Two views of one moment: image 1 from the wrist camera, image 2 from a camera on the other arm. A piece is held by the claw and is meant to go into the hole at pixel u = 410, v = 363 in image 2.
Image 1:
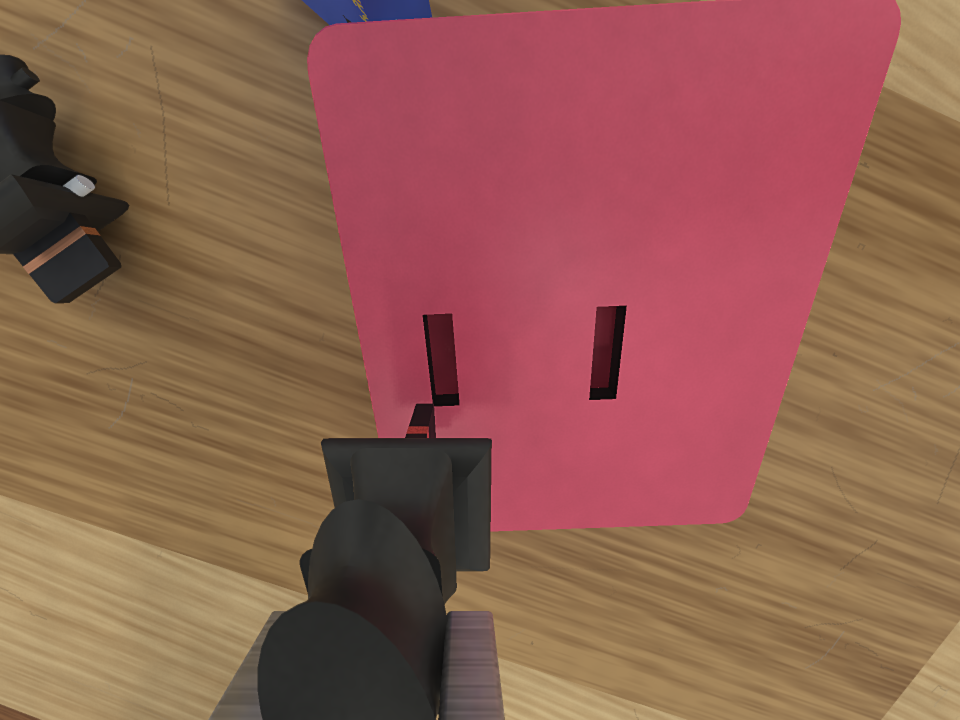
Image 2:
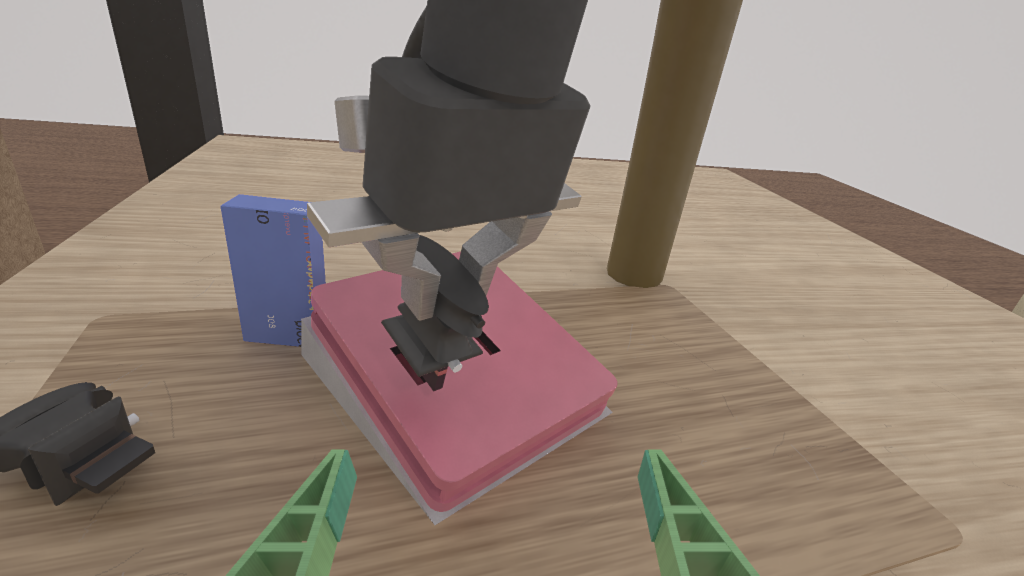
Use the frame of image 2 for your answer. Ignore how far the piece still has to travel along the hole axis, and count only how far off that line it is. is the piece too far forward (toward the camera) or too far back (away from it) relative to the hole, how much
too far forward, 16.7 mm
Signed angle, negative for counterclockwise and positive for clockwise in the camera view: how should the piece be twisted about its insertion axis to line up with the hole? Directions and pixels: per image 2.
-2.7°
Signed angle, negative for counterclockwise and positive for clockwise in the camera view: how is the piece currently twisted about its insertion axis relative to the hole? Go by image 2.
2.7°
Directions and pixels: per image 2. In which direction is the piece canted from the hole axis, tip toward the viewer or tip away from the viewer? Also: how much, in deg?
0.0°
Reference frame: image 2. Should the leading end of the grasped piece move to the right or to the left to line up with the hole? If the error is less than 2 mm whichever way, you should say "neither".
Left
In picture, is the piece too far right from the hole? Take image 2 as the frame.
Yes
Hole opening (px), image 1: (442, 362)
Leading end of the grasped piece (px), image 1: (428, 441)
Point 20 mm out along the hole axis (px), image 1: (434, 395)
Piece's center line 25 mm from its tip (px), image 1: (413, 511)
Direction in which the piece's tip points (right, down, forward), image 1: [0.00, -0.40, 0.92]
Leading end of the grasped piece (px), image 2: (424, 372)
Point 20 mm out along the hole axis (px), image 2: (414, 337)
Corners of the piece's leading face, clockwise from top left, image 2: (409, 356), (416, 354), (441, 388), (433, 391)
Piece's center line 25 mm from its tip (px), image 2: (432, 336)
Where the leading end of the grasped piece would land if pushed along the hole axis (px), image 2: (421, 390)
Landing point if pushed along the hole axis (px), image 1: (434, 415)
